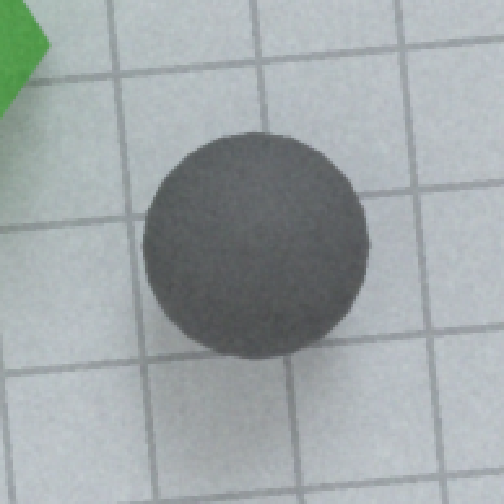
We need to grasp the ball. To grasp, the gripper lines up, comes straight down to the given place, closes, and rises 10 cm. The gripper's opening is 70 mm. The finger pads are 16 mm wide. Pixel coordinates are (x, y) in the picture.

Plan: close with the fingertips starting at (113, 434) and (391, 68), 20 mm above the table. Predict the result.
It's held firmly, and lifts cleanly.
